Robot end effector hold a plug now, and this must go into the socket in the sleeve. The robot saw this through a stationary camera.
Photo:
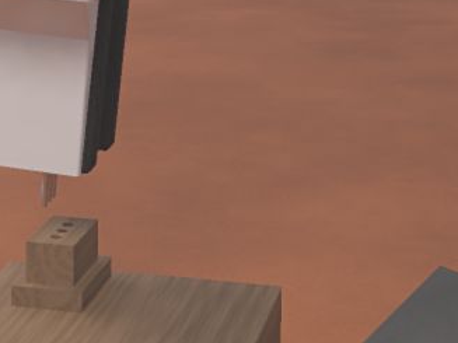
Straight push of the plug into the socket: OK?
Not yet. Tilt the plug's tail end 5.6° left, pivoting on its lower end. Turn it 5.3° clockwise, as seen from its tail end. Move the plug 2.7 mm right and 3.1 mm closer to the camera. Then guide it straight in.
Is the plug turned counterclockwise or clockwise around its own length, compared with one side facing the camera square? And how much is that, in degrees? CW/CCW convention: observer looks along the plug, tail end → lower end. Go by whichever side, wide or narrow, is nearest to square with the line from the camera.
10.3° clockwise
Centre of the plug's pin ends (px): [47, 201]
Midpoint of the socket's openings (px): [62, 230]
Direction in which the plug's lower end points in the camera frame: [-0.10, 0.99, 0.10]
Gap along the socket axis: 4.3 mm
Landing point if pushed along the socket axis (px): [47, 224]
